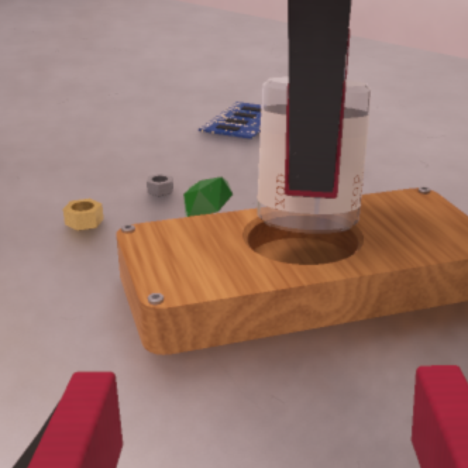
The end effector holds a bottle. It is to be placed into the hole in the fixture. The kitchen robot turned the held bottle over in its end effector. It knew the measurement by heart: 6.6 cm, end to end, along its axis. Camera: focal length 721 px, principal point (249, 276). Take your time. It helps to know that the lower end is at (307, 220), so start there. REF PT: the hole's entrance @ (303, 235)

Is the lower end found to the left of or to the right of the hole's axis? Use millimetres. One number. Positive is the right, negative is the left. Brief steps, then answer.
Lower end at (307, 220), hole at (303, 235)
Gap along the axis ≈ 6.7 mm
Pushed straight in, it lands at (306, 235)
Its miss has a component of 3.7 px to the right
Scale that way ≈ 2.46 px/mm
Offset = 3.7 / 2.46 = 1.5 mm
So: 1.5
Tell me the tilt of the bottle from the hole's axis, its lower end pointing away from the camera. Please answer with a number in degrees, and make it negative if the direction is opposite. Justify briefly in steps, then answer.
Lower end at (307, 220)
10 mm back along its center line: (309, 196)
If it were straight, that would be at (308, 197)
The difference has a component of 1.9 px further from the camera
At about 1.04 px/mm, that's 1.9 / 1.04 = 1.8 mm
Its tail end leans asin(1.8 / 10) = 10° that way, so its lower end points nearer to the camera
So: -10
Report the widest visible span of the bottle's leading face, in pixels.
92 px
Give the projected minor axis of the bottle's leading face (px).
24 px
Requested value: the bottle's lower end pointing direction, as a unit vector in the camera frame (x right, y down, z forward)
[-0.04, 0.94, 0.34]
